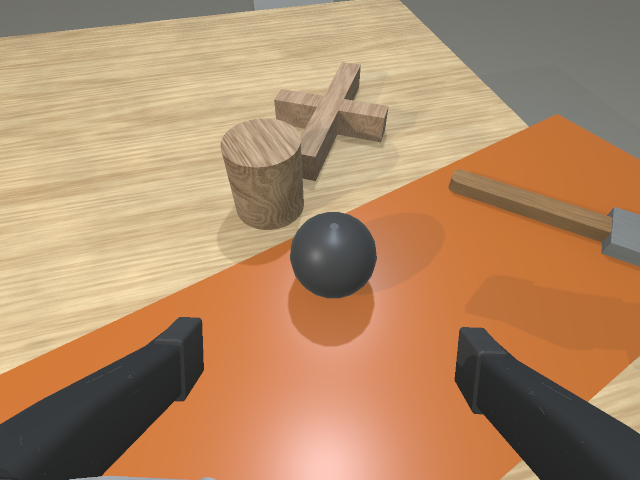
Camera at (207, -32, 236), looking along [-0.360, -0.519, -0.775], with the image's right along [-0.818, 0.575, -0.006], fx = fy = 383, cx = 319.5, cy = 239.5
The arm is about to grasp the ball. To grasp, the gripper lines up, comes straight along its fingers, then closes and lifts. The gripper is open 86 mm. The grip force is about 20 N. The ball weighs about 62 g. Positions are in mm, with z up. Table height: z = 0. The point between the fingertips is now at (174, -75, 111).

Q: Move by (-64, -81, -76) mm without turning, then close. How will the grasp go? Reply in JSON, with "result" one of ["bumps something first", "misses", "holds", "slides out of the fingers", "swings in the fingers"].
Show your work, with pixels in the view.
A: Open fingertips: (269, 246) and (398, 249)
Their height above the table: 35 mm
Way in: clear.
The fingers overlap it by 25 mm from their tips.
Width at the pads: 57 mm
Once gripped, the pads press on it about 10° from head-on.
Weight: about 62 g
Center of mass: (333, 254)
The pads can hold that.
Answer: {"result": "holds"}

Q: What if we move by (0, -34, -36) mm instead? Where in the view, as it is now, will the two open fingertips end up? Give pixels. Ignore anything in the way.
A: (191, 320) and (377, 326)

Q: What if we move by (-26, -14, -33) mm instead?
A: (261, 321) and (452, 327)

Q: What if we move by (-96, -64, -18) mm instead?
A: (323, 174) and (480, 178)

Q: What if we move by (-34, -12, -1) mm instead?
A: (272, 275) and (494, 282)

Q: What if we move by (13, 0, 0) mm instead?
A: (166, 366) and (428, 377)

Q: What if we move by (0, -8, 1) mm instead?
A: (193, 326) and (440, 335)

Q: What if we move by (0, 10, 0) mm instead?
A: (216, 368) and (480, 379)

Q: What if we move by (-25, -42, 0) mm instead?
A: (217, 235) and (421, 240)
